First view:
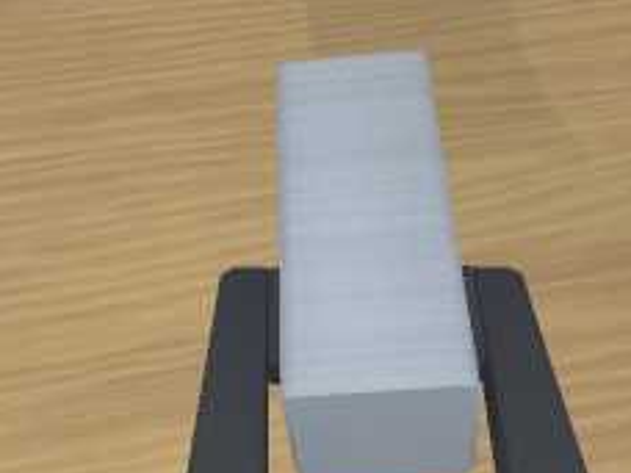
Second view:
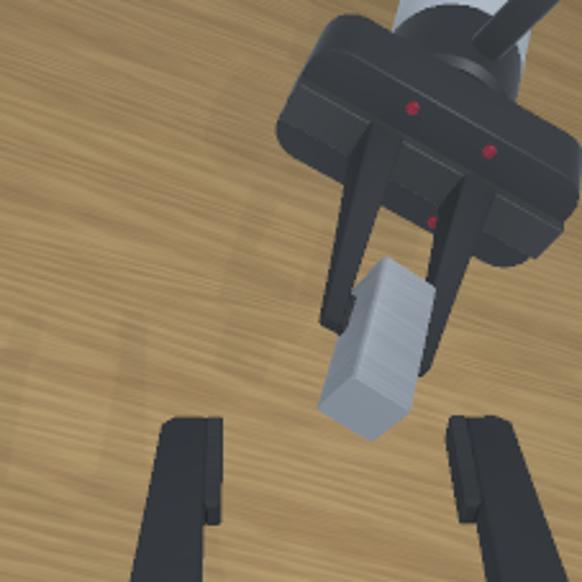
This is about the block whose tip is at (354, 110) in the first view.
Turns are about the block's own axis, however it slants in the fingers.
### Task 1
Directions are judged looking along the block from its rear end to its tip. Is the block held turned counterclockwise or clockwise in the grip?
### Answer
Counterclockwise
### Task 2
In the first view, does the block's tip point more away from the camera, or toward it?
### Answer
Away
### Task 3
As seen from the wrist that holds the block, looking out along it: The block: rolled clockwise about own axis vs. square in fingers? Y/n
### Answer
No
